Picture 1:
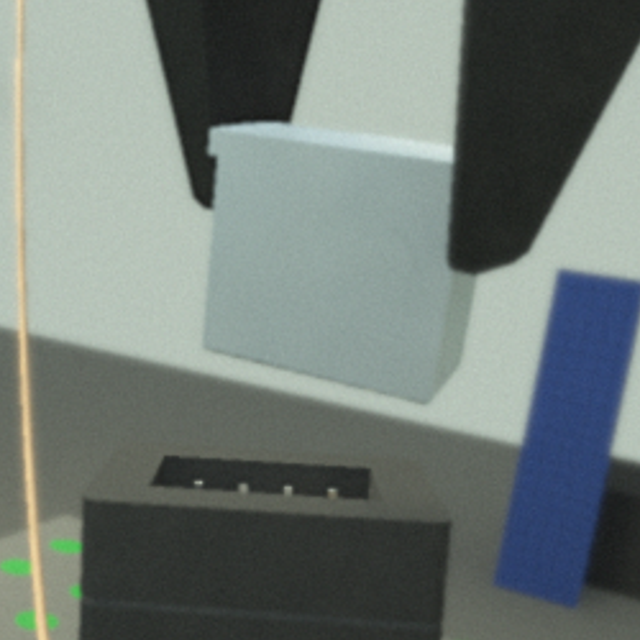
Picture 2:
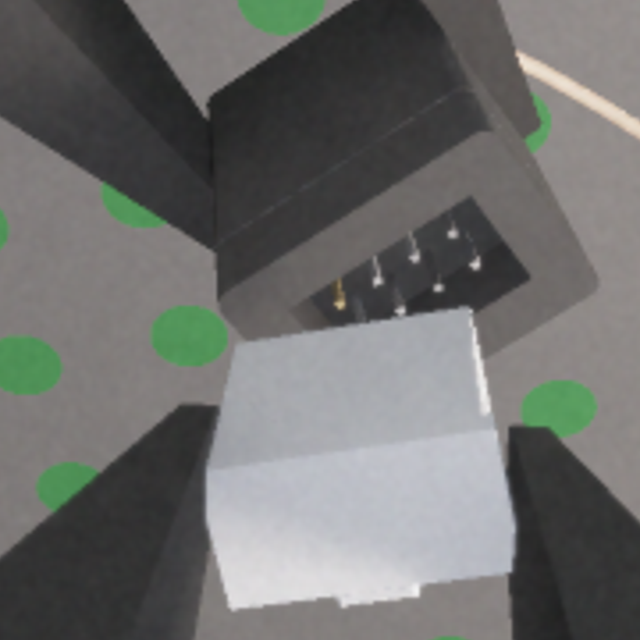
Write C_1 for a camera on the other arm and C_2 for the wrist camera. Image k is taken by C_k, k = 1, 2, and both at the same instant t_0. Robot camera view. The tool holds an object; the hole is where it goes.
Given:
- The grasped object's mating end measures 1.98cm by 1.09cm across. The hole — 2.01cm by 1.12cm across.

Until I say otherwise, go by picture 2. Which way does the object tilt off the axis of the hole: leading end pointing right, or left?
right

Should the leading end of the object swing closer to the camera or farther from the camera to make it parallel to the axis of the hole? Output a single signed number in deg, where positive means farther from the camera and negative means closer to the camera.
-10

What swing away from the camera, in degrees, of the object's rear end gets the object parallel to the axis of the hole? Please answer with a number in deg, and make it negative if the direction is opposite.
10

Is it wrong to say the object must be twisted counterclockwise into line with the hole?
No

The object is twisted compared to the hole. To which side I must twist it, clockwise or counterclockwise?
Counterclockwise

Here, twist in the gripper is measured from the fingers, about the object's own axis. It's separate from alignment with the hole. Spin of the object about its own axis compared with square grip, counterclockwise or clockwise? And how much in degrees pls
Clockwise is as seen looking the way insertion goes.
14 degrees counterclockwise

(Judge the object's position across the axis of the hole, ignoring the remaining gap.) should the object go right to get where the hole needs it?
yes

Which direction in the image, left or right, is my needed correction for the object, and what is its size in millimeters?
Right, 6 mm

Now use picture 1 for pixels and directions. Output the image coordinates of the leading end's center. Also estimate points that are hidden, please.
(331, 359)

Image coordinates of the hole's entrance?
(266, 476)

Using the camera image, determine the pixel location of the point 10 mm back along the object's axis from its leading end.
(347, 246)

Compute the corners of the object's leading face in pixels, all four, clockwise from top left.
(201, 350), (253, 321), (460, 368), (428, 407)

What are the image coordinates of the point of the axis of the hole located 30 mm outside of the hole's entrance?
(284, 141)

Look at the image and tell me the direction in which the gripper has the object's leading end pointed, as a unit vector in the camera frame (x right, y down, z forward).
[-0.08, 0.94, 0.34]

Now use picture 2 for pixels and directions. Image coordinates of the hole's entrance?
(410, 294)

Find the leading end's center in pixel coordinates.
(364, 381)

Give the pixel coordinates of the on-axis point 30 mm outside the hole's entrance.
(482, 539)

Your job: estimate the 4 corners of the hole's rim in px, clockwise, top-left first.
(287, 310), (470, 195), (532, 278), (353, 387)

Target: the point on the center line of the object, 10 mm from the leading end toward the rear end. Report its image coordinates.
(361, 451)

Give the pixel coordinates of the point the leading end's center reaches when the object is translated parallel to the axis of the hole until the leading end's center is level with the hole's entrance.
(347, 301)

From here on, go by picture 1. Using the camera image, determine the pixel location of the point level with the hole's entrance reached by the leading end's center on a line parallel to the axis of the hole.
(323, 489)
